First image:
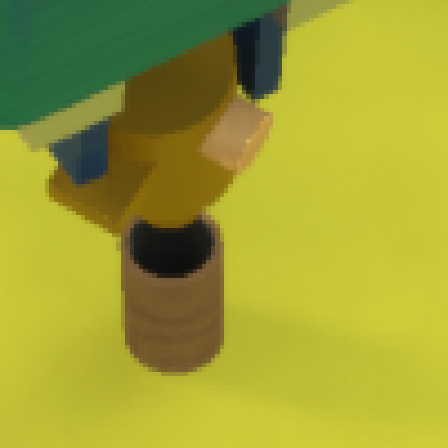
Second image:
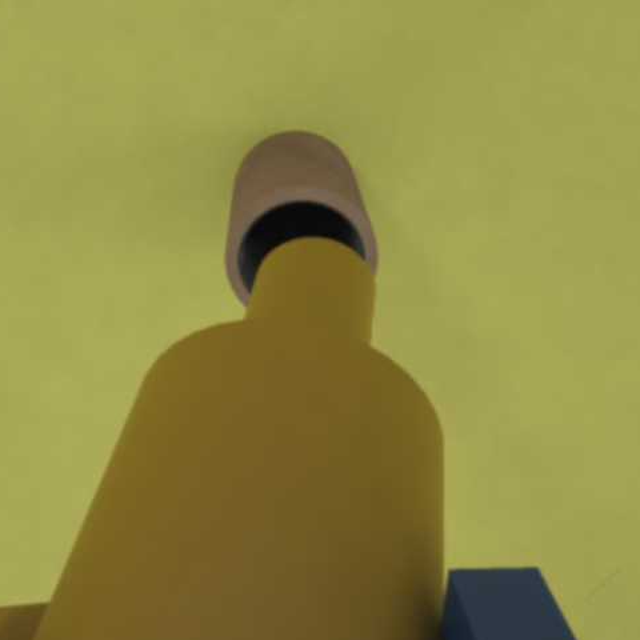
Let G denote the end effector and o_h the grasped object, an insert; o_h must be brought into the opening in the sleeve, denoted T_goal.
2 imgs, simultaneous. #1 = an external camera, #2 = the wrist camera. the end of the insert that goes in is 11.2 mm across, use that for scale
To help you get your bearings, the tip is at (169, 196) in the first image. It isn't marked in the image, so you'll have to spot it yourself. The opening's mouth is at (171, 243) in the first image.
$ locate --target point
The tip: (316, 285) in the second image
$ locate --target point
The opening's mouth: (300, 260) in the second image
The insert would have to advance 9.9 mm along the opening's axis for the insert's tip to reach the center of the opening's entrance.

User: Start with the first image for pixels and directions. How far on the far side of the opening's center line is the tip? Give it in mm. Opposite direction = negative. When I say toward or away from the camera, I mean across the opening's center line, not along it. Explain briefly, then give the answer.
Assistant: The first image: tip at (169, 196), opening at (171, 243)
The second image: tip at (316, 285), opening at (300, 260)
Let g be the gap along the axis, d the offset away from the first image's camera, and s the offset to the right in the first image
s ≈ 0.1 mm
In the first image it looks 7.2 mm out along the axis: 0.58 g + 0.81 d = 7.2
In the second image it looks 2.5 mm out along the axis: 0.38 g - 0.72 d + 0.58 s = 2.5
Solving: g = 9.9 mm, d = 1.8 mm
Answer: 1.8
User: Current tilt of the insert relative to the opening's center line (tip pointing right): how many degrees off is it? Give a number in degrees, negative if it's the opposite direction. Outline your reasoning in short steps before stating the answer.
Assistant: Tip at (169, 196)
30 mm back along its center line: (161, 123)
If it were straight, that would be at (165, 76)
The difference has a component of 5.3 px left
At about 6.78 px/mm, that's 5.3 / 6.78 = 0.8 mm
Its rear end leans asin(0.8 / 30) = 2° that way, so its tip points right
Answer: 2
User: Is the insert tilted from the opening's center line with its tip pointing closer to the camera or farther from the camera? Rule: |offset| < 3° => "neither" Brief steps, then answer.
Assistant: If it were straight, the insert would be seen about 36° from end-on
It's seen about 21° from end-on
Its rear end leans 36 - 21 = 15° closer to the camera, so its tip points farther from the camera
Answer: farther
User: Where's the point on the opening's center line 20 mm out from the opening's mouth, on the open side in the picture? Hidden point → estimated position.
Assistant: (168, 166)
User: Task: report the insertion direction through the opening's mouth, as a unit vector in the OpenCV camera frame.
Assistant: [-0.03, 0.51, 0.86]
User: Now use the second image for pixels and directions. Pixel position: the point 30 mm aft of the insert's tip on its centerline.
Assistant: (262, 547)
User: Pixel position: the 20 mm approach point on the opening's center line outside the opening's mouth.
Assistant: (309, 349)
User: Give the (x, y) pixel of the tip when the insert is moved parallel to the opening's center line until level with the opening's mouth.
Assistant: (311, 247)
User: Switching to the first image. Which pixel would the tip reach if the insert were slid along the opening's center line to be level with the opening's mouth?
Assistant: (171, 233)
